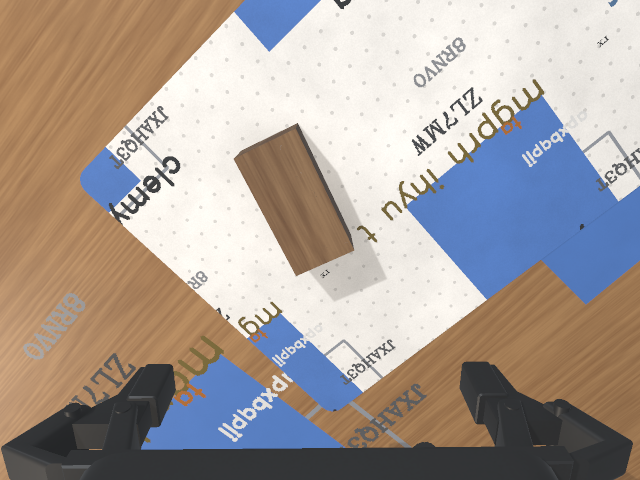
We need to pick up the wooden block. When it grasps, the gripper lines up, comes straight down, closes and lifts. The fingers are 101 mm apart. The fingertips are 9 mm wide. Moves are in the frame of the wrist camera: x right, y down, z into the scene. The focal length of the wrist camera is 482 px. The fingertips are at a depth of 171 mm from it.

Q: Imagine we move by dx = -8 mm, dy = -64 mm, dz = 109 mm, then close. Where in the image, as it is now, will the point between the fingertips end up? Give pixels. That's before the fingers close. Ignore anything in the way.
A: (304, 212)

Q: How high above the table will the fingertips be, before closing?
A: 12 mm

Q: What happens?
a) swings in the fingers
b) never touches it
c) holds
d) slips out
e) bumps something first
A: c
